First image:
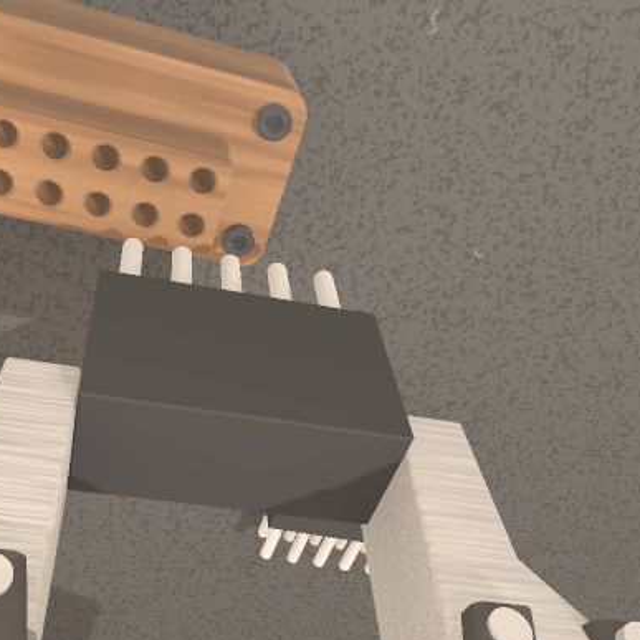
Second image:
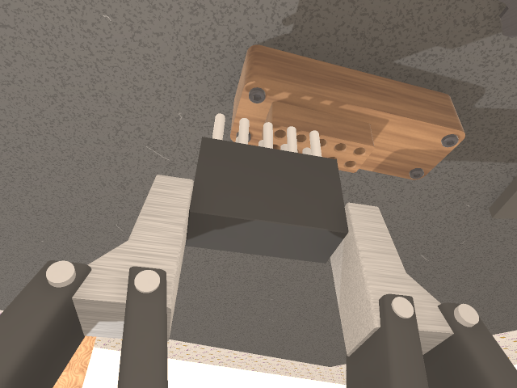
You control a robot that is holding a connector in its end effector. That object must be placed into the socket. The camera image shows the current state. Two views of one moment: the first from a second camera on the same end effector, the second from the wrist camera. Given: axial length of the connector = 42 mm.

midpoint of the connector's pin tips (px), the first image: (224, 283)
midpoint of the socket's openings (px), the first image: (101, 183)
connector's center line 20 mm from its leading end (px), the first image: (229, 357)
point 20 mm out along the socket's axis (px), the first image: (89, 236)
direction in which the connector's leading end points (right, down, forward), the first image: [-0.03, -0.66, 0.75]
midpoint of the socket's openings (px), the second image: (316, 150)
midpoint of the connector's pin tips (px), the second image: (265, 134)
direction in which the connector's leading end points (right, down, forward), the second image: [0.02, -0.77, 0.63]
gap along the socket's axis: 7.0 mm
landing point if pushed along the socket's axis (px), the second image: (266, 120)
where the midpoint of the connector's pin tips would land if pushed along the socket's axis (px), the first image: (222, 263)
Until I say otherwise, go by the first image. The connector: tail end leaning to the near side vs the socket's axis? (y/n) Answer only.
no
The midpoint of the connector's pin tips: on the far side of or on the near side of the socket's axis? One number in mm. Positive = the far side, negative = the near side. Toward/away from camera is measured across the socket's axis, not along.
+13.6
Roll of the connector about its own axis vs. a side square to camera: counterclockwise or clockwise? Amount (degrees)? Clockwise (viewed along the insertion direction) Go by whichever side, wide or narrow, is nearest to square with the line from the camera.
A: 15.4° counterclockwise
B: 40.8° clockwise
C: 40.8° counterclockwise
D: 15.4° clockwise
D
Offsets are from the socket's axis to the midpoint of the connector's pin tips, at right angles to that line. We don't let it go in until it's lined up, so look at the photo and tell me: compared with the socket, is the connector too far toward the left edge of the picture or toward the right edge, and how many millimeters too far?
Toward the right edge, 20.8 mm
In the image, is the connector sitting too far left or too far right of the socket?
Right
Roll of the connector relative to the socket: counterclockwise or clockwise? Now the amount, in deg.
3.0° counterclockwise
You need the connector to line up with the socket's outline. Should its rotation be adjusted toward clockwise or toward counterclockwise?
It should be adjusted toward clockwise.
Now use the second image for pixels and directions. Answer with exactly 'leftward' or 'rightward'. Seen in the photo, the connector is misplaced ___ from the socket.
leftward
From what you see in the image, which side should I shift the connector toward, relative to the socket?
The right
